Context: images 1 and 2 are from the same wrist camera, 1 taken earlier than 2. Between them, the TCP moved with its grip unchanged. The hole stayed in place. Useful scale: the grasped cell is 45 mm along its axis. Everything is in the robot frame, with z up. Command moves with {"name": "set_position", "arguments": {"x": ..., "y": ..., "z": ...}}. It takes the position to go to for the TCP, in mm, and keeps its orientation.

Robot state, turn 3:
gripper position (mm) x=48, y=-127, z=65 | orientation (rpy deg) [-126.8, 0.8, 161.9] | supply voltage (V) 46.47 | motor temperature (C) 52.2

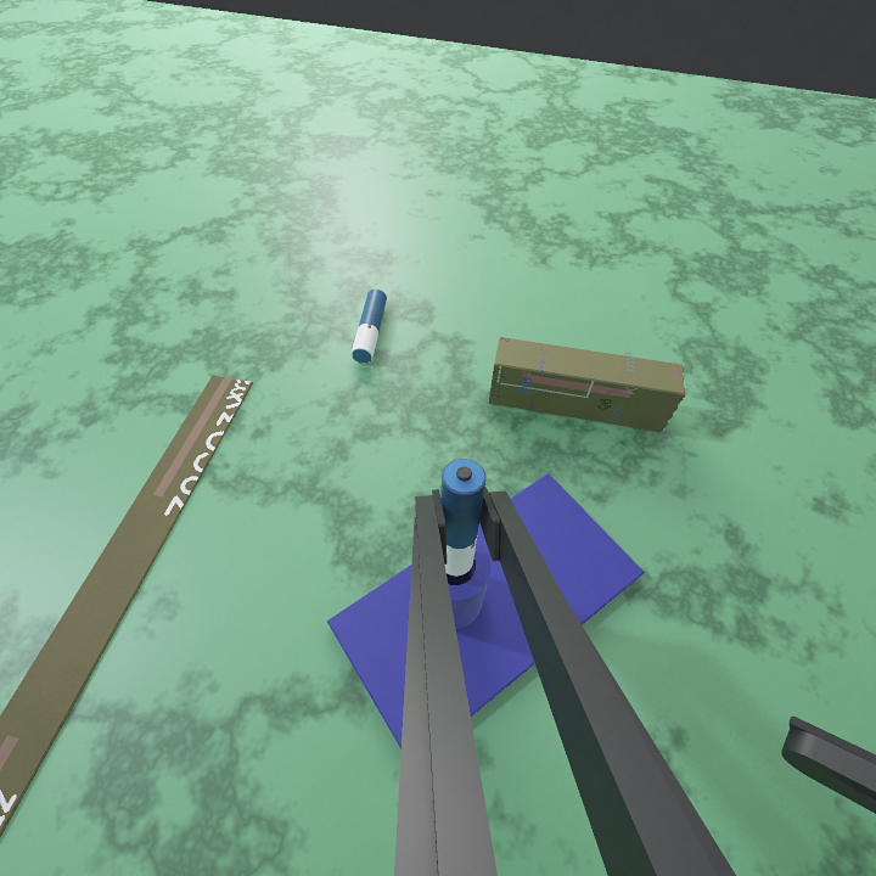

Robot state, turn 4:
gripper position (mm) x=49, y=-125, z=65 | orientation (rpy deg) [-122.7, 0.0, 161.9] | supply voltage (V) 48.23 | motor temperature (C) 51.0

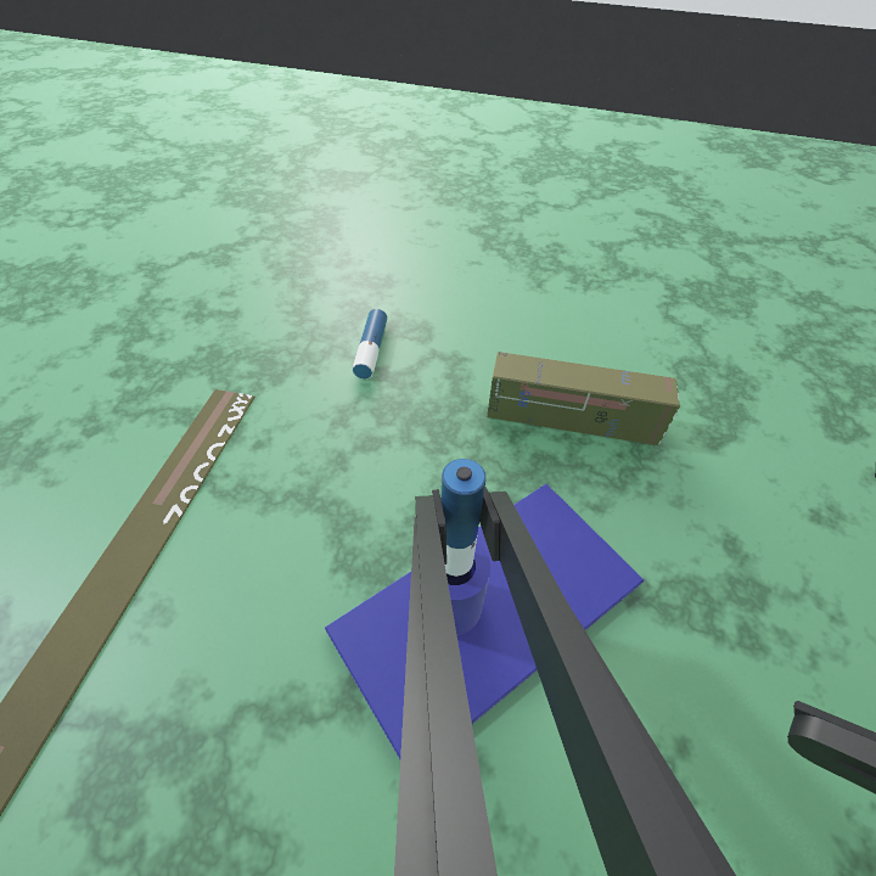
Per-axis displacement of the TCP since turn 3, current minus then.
x=1, y=2, z=0
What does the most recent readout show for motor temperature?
51.0 C
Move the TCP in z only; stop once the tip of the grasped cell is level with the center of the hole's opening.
{"name": "set_position", "arguments": {"x": 49, "y": -125, "z": 62}}
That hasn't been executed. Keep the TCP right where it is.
{"name": "set_position", "arguments": {"x": 49, "y": -125, "z": 65}}
